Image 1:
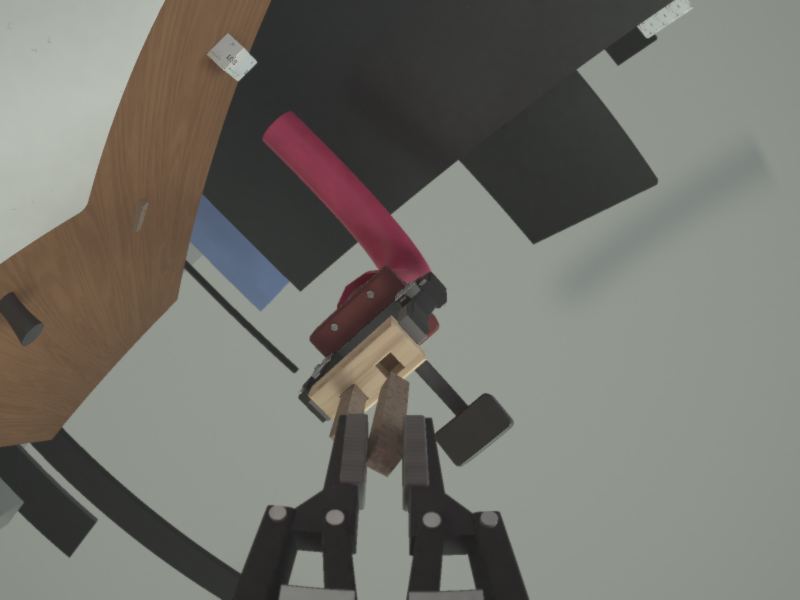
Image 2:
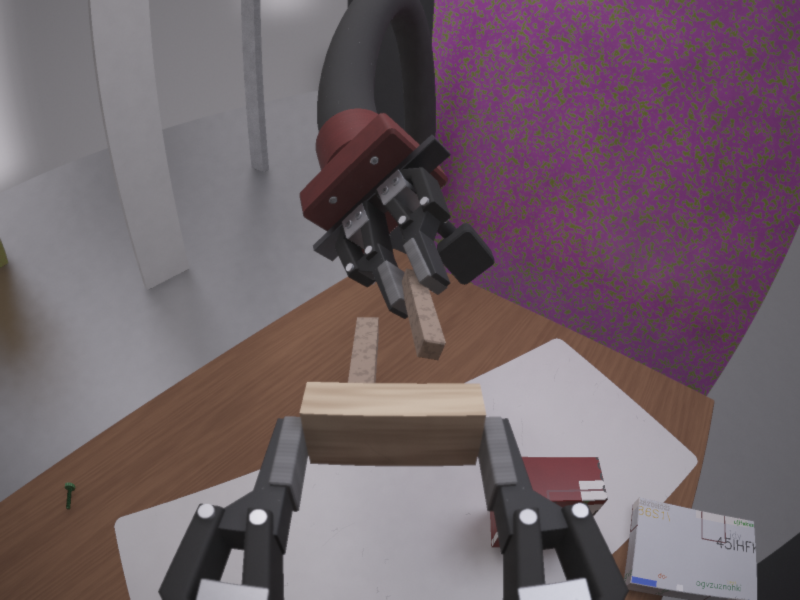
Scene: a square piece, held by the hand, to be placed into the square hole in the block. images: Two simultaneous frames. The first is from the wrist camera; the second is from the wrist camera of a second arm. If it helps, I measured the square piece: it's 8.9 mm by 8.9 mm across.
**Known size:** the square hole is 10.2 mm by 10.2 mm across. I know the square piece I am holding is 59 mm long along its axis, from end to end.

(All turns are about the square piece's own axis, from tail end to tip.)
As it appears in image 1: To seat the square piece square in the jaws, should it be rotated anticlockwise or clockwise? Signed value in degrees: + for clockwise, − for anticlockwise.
-29

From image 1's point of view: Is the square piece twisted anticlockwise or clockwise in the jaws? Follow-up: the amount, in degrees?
Clockwise, 29°

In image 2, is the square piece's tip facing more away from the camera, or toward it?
Toward
